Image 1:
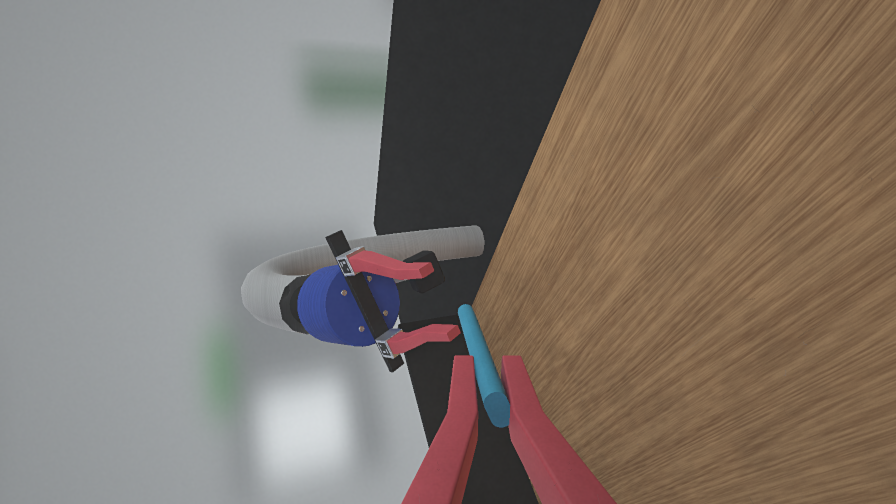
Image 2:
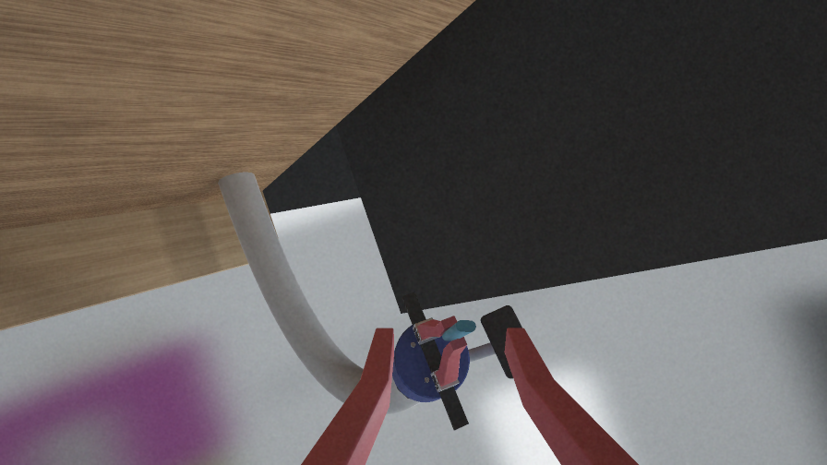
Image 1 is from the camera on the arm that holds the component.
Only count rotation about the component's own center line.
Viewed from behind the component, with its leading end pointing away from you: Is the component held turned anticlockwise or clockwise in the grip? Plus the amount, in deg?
23 degrees anticlockwise
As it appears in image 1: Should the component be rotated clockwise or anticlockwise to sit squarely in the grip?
clockwise
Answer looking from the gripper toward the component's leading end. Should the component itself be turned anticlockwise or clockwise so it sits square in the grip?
clockwise
